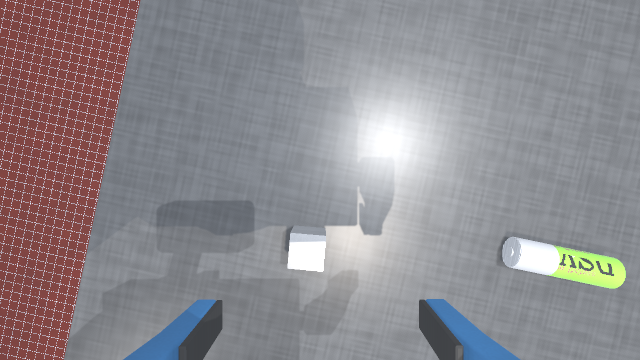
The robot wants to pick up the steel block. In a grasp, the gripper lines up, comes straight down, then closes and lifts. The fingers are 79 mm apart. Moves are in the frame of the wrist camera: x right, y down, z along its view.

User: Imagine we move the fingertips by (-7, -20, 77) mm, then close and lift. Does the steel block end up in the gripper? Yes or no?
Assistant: Yes
